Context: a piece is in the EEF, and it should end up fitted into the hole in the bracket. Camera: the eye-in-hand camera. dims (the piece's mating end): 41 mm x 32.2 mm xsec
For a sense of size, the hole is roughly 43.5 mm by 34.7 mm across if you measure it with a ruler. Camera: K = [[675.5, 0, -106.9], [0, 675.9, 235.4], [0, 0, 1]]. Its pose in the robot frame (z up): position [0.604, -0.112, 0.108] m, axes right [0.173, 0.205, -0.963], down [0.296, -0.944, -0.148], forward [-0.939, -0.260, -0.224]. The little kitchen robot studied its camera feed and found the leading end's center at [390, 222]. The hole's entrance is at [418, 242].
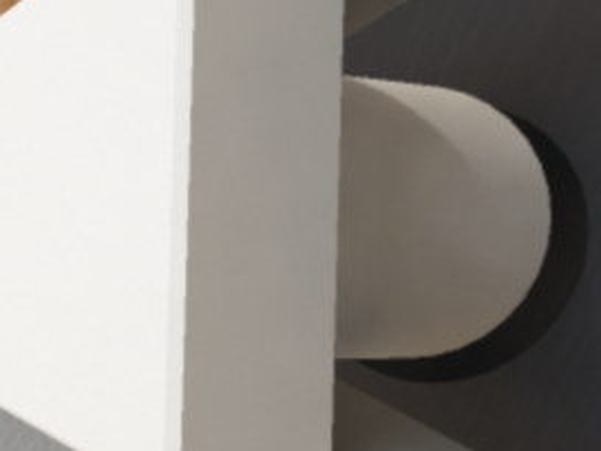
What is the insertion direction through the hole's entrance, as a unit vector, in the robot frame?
[0.00, 0.00, -1.00]

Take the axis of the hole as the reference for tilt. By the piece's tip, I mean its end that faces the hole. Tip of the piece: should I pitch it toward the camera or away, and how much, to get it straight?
Toward, 4°

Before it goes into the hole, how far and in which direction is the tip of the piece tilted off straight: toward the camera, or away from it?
4° away from the camera

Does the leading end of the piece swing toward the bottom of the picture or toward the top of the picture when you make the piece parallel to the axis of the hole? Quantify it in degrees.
down, 6°

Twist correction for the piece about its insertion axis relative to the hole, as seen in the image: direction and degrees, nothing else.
clockwise 18°

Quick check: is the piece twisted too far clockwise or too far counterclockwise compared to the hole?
counterclockwise

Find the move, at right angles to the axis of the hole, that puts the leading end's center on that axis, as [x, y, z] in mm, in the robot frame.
[0.3, -2.2, 0.0]
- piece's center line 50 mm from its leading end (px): [105, 207]
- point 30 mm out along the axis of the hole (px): [257, 212]
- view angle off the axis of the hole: 40°
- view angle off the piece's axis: 38°
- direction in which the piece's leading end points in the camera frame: [0.96, 0.03, 0.27]
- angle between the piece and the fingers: 89°
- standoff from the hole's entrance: 6.3 mm
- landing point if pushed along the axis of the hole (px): [422, 228]
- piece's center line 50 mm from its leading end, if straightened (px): [100, 166]
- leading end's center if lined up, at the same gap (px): [386, 236]
